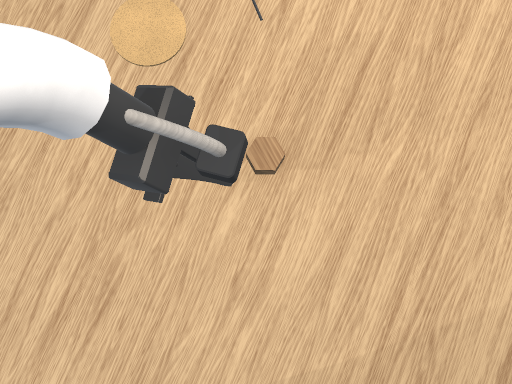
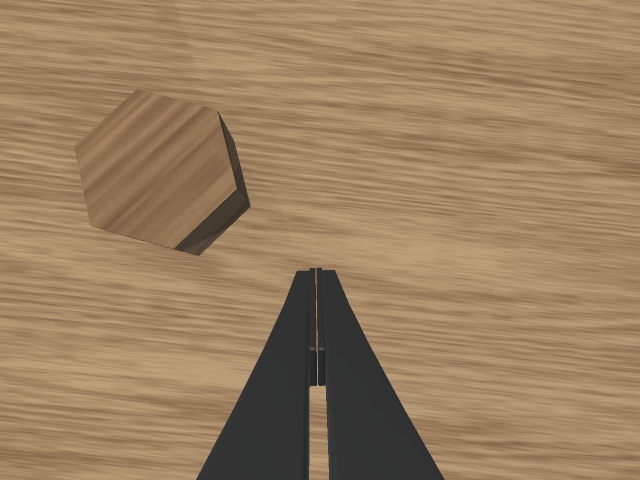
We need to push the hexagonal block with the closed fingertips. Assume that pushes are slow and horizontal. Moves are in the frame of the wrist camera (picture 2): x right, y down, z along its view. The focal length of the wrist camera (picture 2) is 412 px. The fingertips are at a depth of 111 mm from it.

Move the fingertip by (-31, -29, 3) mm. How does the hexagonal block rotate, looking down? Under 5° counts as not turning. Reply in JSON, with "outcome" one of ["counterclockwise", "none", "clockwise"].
{"outcome": "counterclockwise"}
